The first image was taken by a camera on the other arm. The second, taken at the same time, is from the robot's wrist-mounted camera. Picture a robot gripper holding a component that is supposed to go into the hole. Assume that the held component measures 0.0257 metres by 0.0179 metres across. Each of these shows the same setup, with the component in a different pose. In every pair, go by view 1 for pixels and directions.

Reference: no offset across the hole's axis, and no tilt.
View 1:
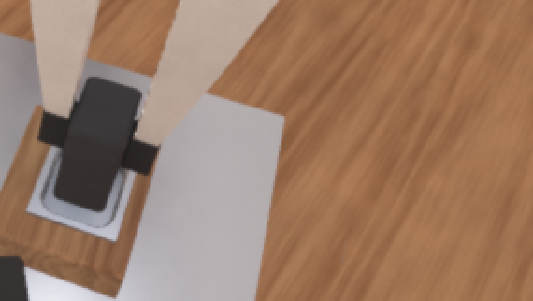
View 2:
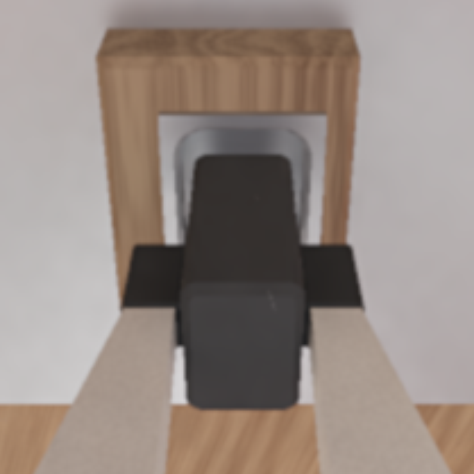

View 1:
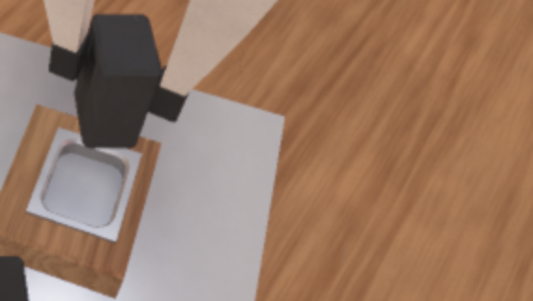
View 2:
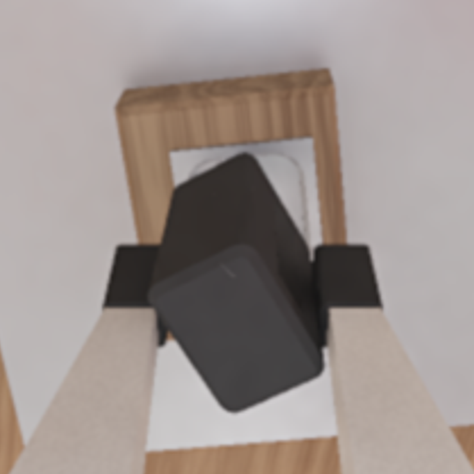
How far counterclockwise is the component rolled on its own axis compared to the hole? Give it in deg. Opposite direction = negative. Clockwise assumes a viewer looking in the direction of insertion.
23
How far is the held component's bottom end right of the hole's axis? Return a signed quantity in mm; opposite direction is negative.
0.1
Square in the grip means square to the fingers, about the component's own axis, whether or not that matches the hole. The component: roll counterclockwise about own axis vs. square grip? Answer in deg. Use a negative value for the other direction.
29
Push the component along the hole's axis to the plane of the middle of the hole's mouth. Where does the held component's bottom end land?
(93, 155)
